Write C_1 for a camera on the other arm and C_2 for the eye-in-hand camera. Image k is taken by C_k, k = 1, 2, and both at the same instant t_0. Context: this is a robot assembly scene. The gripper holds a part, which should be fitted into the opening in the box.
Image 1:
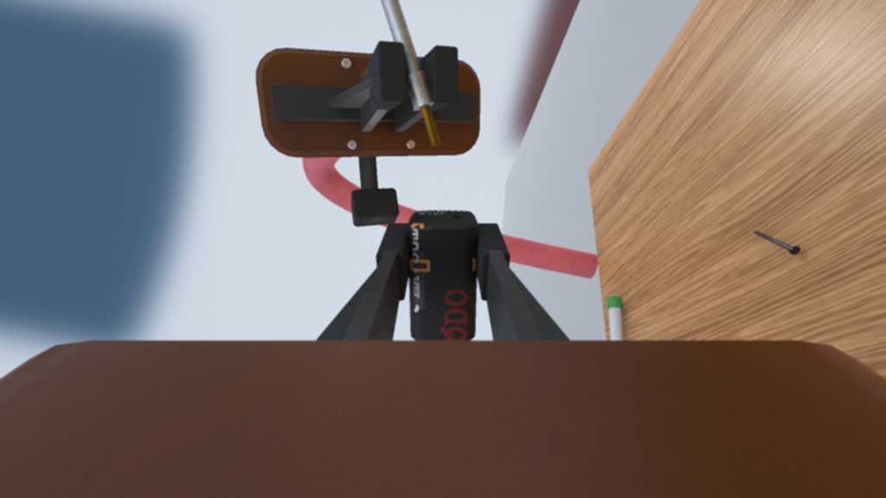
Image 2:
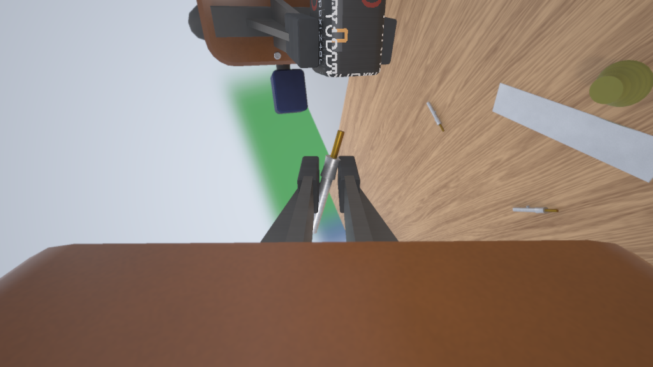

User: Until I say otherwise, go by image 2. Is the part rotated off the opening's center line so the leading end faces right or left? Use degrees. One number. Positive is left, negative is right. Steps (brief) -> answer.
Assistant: Leading end at (341,131)
50 mm back along its center line: (315,219)
If it were straight, that would be at (340,214)
The difference has a component of 23.7 px left
At about 1.76 px/mm, that's 23.7 / 1.76 = 13.5 mm
Its tail end leans asin(13.5 / 50) = 16° that way, so its leading end points right
=> -16

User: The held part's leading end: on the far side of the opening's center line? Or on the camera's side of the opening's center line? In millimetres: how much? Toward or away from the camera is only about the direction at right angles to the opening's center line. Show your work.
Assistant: Image 2: leading end at (341,131), opening at (355,72)
Image 1: leading end at (436,144), opening at (458,217)
Let g be the gap along the axis, d the offset away from image 2's camera, and s the offset to the right in image 2
s ≈ -6.2 mm
In image 2 it looks 26.9 mm out along the axis: 0.99 g - 0.11 d = 26.9
In image 1 it looks -8.3 mm across the axis (right is positive): 0.42 d + 0.91 s = -8.3
Solving: g = 26.5 mm, d = -6.3 mm
=> camera's side, 6.3 mm

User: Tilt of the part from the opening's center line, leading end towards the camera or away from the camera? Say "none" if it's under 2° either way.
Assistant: away
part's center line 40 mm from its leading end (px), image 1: (399,29)
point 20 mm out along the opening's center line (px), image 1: (459,163)
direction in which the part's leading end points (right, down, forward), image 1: [0.32, 0.92, 0.21]
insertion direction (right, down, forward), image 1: [0.00, 0.96, 0.29]
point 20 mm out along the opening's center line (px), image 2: (354,114)
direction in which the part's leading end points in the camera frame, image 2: [0.27, -0.91, -0.31]
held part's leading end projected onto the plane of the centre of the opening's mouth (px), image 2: (342,73)
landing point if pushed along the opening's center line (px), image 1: (437,215)
